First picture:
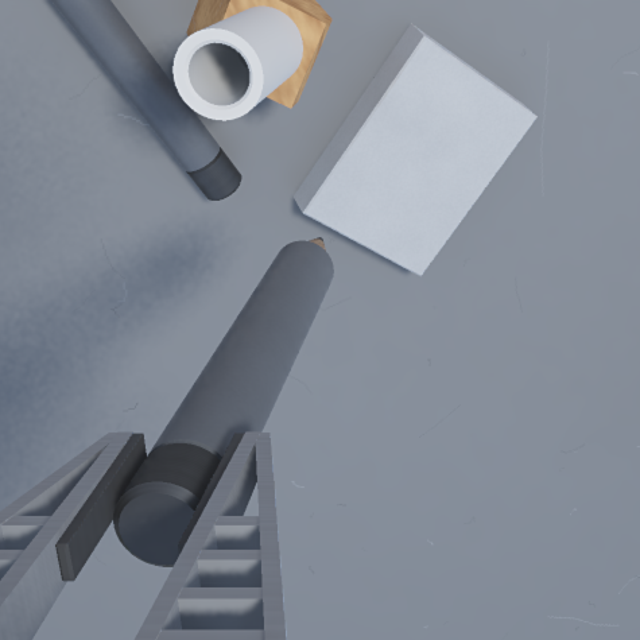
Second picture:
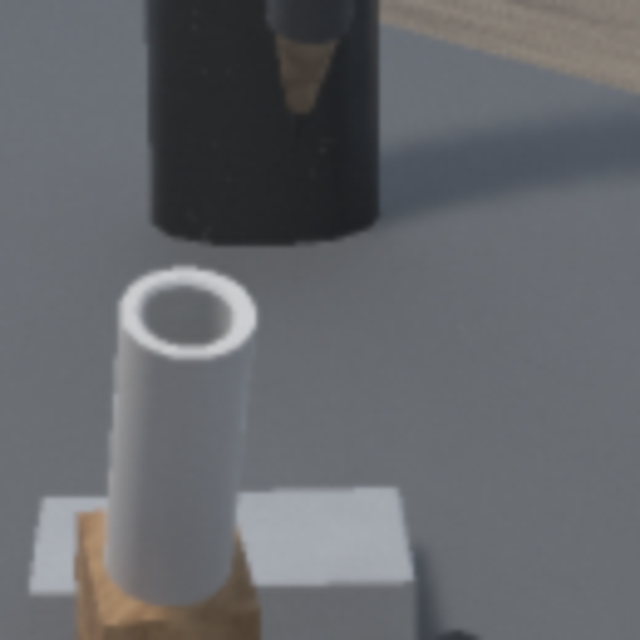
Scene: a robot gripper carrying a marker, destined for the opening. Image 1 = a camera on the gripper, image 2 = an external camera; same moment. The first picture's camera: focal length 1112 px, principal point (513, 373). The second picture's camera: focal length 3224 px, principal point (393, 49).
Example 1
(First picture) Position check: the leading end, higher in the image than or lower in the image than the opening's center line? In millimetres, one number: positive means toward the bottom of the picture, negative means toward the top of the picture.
34.7
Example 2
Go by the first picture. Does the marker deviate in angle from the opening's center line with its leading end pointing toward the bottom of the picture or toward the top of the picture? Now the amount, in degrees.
0 degrees
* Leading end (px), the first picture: (320, 239)
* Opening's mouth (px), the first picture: (218, 75)
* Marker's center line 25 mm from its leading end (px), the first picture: (300, 276)
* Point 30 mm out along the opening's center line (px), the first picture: (179, 99)
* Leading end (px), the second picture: (296, 132)
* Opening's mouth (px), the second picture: (188, 312)
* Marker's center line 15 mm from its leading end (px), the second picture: (305, 51)
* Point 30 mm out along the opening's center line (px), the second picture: (202, 142)
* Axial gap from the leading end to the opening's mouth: 4.2 mm
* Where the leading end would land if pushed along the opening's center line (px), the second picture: (294, 155)
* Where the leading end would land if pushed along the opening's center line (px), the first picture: (323, 234)
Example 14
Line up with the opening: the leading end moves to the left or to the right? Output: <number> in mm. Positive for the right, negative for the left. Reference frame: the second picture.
-13.1
